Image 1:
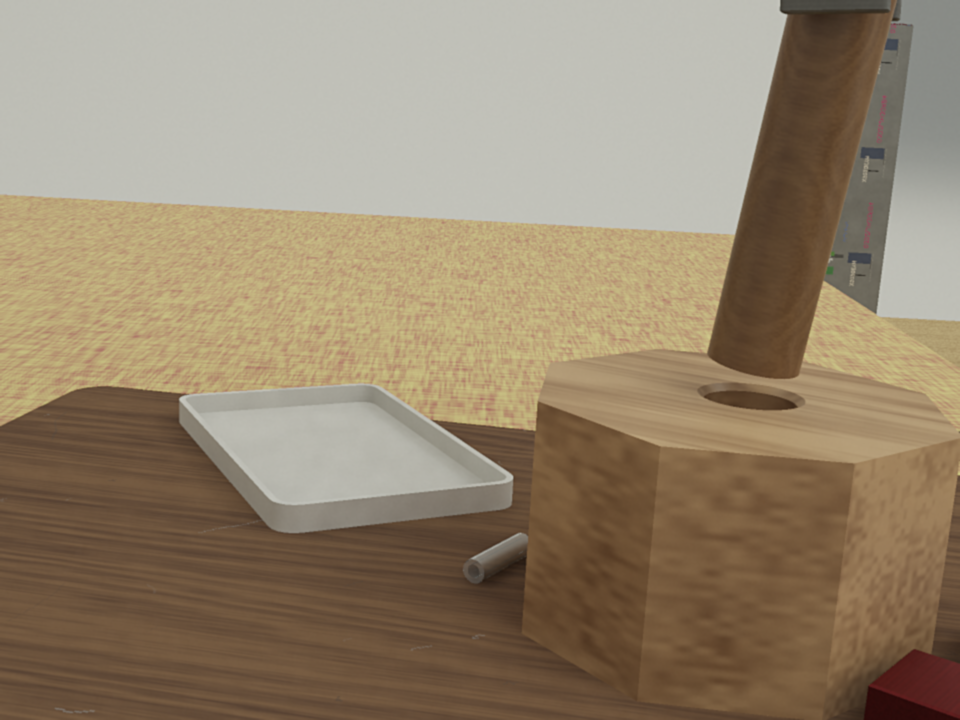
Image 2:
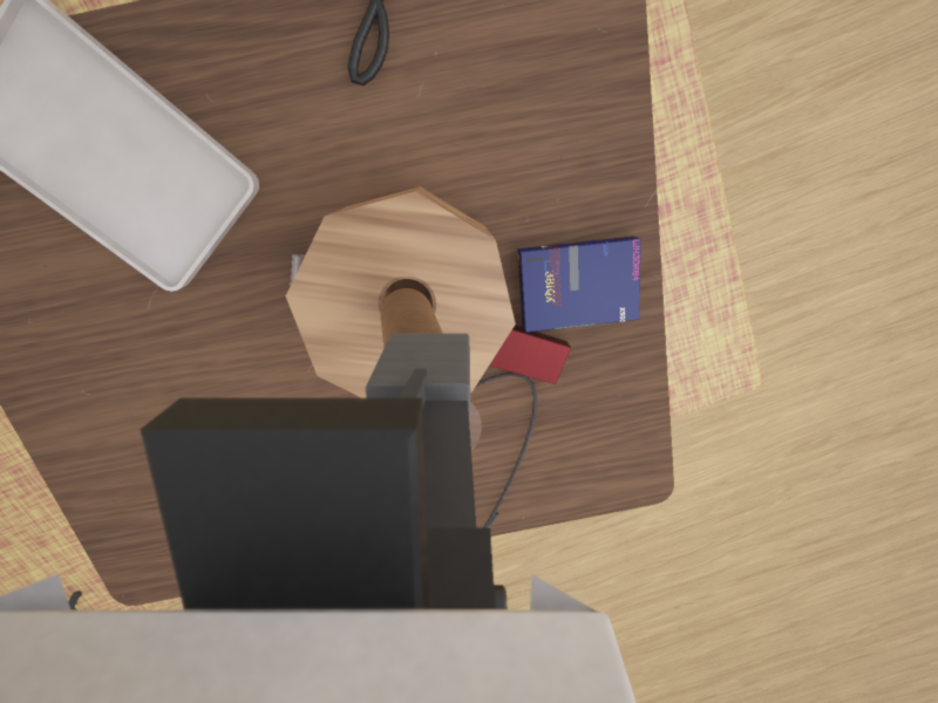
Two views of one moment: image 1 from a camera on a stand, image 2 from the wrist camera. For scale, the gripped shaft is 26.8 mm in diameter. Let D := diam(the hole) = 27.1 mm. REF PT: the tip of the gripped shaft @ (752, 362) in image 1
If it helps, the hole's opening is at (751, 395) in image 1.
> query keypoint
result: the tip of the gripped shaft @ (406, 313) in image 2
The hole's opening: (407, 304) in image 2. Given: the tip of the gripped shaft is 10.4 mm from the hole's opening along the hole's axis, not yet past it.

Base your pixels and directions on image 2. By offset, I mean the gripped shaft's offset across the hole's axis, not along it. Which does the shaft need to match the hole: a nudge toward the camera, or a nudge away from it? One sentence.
It needs a nudge toward the camera.
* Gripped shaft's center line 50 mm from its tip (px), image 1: (795, 193)
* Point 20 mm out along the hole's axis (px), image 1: (758, 328)
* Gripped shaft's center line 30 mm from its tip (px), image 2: (411, 332)
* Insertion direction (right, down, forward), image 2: [-0.05, -0.34, 0.94]
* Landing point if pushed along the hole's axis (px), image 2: (407, 308)
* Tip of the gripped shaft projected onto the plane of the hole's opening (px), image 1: (749, 397)
